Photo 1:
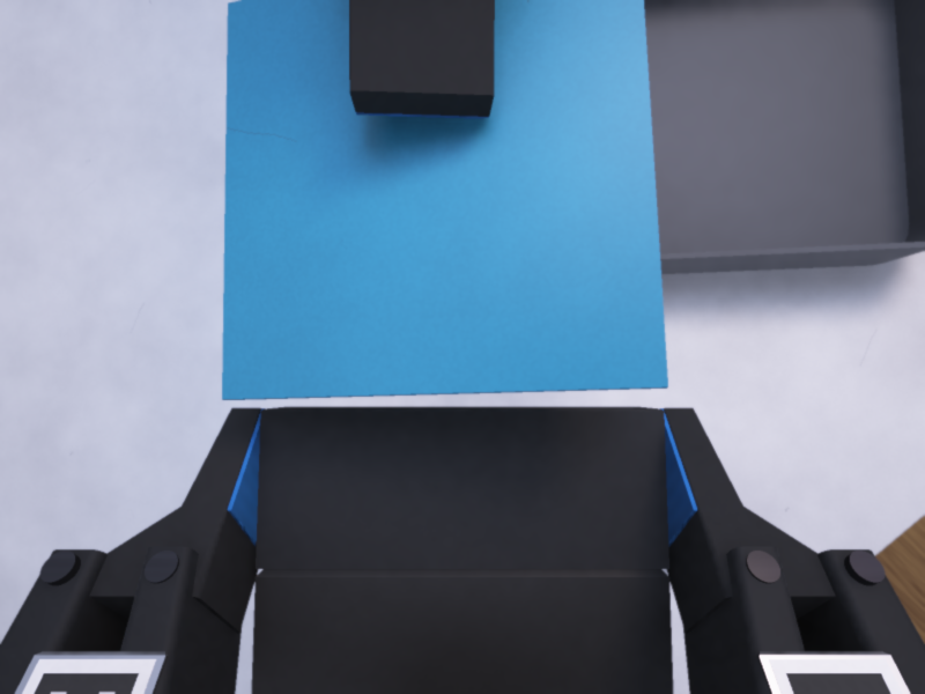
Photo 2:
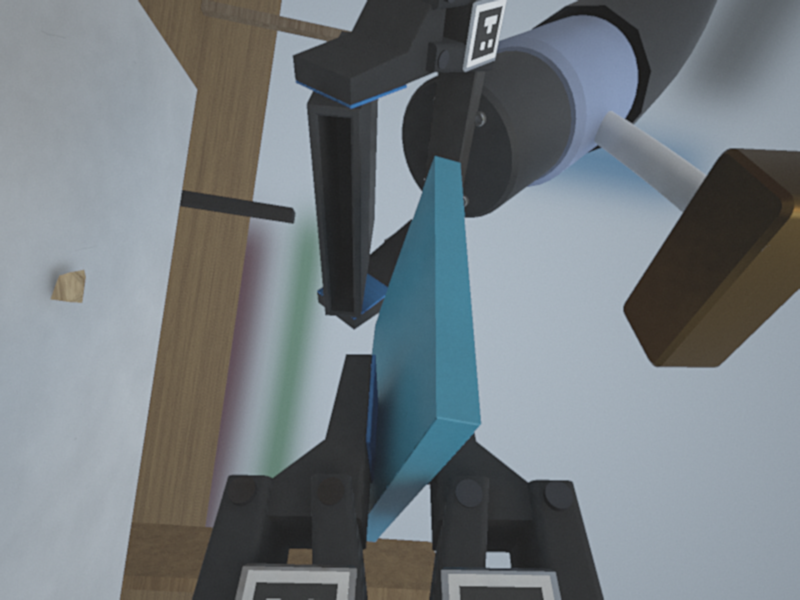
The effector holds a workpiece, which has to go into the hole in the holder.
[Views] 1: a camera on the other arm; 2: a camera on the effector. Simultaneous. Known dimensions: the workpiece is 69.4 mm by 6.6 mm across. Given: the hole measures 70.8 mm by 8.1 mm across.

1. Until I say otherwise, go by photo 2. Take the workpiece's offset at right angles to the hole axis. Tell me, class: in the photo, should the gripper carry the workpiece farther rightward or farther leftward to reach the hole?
It should carry it farther leftward.
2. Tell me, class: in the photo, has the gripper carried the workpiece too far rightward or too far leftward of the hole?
It has carried it too far rightward.
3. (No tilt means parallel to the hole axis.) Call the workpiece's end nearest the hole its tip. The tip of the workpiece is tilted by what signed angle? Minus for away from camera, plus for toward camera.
+2°
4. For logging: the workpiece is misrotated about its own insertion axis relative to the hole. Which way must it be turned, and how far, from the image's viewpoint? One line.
counterclockwise 11 degrees
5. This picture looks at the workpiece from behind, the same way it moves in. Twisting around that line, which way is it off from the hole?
Clockwise.
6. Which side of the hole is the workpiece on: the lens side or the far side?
the far side
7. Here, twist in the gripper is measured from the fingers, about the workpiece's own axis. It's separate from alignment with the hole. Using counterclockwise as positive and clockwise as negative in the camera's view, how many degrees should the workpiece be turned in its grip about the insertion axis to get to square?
+14°
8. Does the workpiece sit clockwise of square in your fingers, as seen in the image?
Yes
